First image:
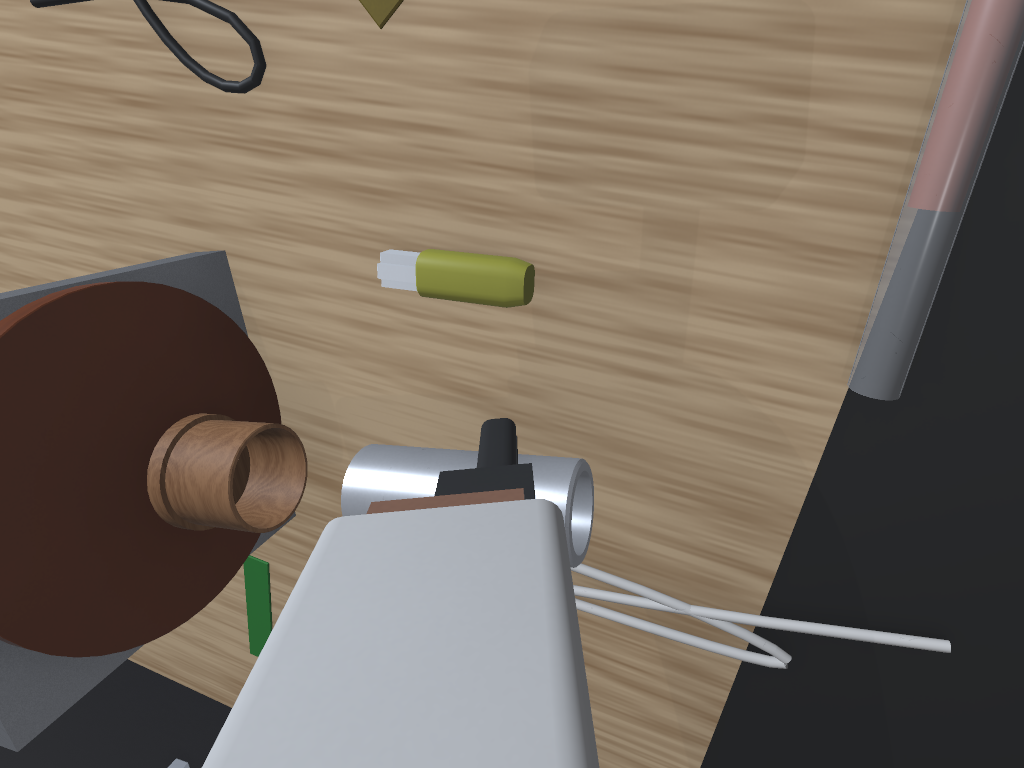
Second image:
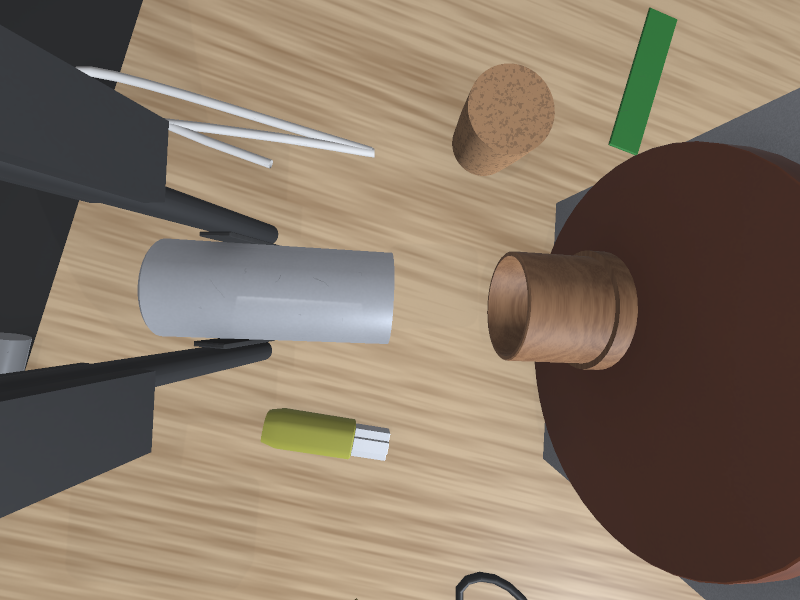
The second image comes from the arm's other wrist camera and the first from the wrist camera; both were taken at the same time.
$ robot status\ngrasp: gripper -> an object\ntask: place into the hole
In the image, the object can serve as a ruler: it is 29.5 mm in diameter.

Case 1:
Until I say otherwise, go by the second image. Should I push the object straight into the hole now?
Yes. It's lined up and straight, so push it straight in.
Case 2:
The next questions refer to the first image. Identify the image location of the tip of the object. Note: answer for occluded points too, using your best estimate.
(370, 490)
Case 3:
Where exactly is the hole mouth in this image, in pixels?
(272, 477)
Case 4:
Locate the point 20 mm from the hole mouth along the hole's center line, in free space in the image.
(320, 482)
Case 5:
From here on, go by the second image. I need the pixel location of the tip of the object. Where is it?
(389, 298)
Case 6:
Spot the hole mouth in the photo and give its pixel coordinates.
(505, 305)
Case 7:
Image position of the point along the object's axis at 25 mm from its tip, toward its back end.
(310, 294)
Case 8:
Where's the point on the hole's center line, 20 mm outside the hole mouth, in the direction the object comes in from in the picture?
(447, 302)
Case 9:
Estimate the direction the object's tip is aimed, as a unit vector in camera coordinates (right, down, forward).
[0.99, 0.05, 0.12]
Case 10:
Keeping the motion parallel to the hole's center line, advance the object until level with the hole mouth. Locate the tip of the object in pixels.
(506, 304)
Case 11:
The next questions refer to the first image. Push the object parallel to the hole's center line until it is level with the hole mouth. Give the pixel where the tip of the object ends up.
(269, 480)
